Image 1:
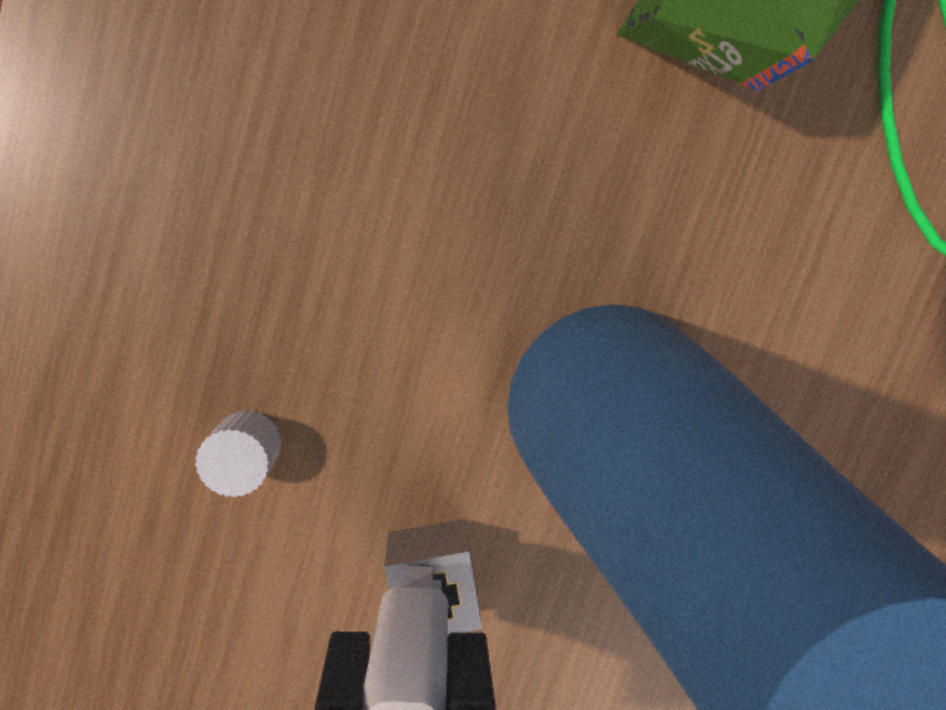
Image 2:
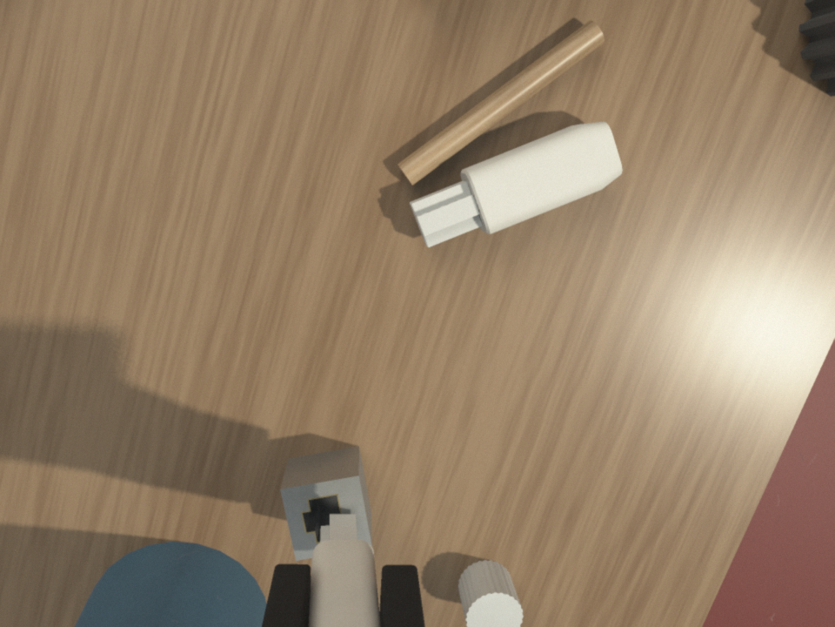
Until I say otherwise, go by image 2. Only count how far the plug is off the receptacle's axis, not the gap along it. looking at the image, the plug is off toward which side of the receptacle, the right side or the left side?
the right side

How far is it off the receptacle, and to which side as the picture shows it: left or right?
4 mm to the right

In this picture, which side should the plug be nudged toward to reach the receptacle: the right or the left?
It should be nudged toward the left.

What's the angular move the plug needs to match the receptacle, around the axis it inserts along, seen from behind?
12 degrees counterclockwise

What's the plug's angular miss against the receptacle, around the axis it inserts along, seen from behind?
12 degrees clockwise

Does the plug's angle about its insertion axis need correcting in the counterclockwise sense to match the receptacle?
Yes.

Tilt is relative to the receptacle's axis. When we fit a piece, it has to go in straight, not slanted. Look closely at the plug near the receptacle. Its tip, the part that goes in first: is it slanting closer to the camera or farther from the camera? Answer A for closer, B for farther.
A

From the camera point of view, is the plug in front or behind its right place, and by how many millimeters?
Behind, 3 mm

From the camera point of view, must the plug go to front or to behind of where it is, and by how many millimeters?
To front, 3 mm

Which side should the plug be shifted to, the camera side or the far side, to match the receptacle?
The camera side, 3 mm.

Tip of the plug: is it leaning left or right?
Left.
